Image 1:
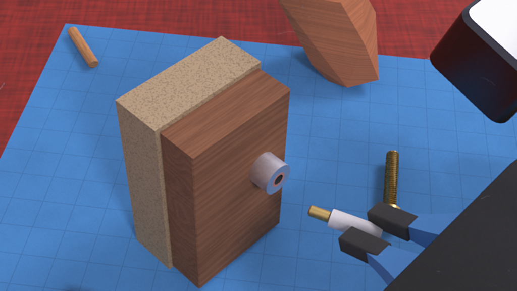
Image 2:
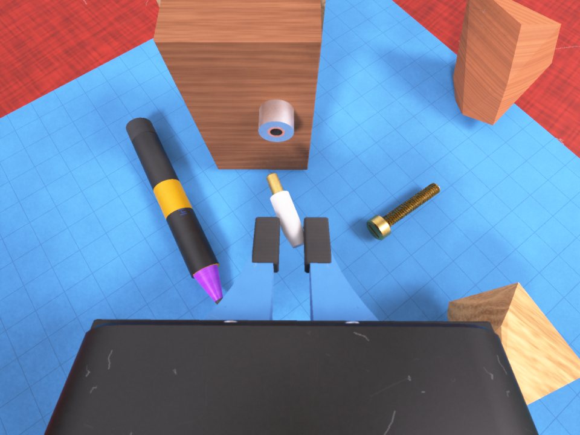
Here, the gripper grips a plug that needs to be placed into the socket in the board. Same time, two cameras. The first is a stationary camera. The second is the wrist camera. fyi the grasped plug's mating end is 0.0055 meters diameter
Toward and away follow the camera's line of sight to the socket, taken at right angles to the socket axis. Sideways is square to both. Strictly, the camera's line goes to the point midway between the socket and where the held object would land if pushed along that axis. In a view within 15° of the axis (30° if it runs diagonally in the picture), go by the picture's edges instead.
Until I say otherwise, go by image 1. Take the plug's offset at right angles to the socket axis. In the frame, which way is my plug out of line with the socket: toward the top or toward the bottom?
bottom
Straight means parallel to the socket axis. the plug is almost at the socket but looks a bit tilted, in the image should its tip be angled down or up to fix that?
its tip should be angled up.
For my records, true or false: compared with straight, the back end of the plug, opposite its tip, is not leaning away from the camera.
False
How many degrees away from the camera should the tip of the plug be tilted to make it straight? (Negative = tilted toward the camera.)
13°
